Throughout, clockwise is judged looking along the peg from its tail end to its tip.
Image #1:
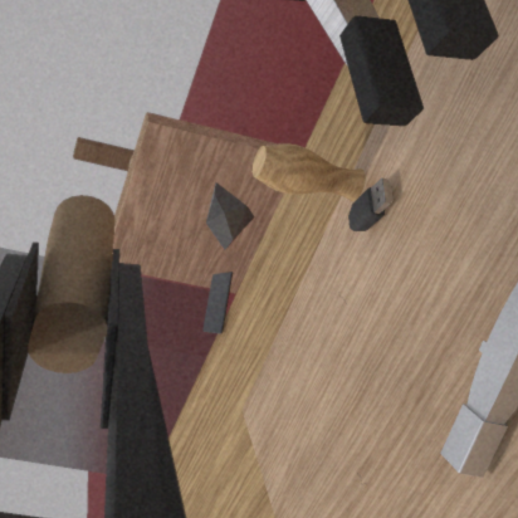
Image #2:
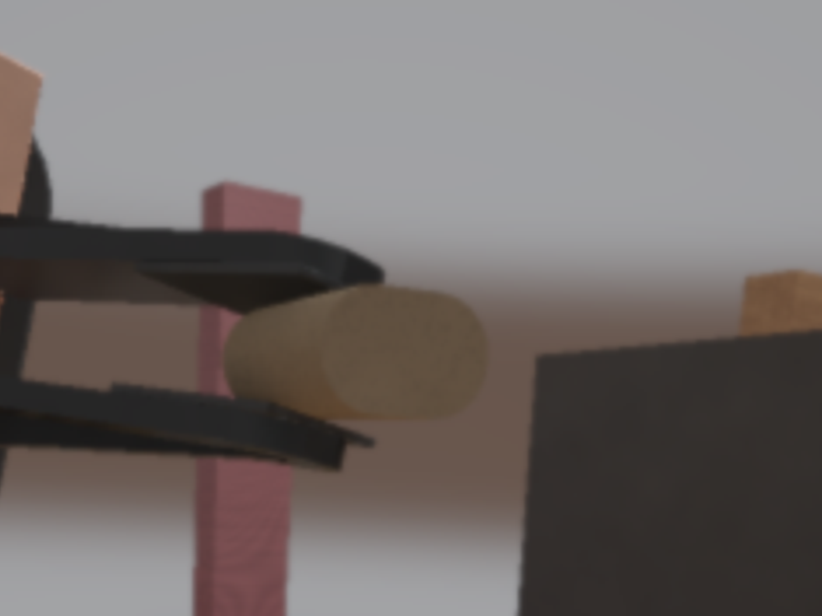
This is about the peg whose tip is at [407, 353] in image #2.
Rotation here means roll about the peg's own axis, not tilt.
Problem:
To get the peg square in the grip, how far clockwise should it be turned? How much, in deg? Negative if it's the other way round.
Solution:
-11
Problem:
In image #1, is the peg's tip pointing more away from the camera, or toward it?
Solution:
Away
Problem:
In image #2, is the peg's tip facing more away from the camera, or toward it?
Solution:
Toward
